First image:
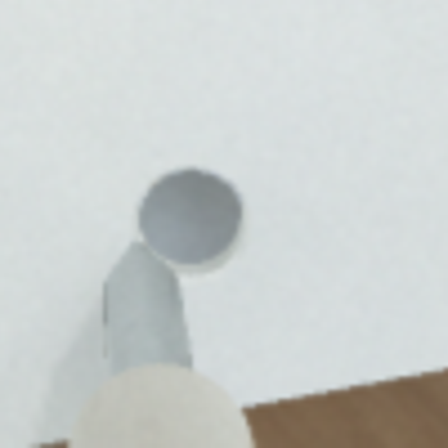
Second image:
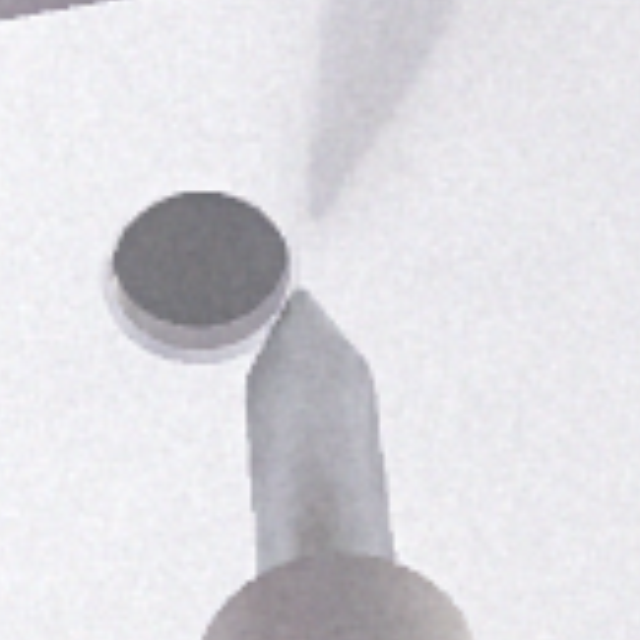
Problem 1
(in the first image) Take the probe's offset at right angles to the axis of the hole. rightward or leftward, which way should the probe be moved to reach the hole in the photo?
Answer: rightward
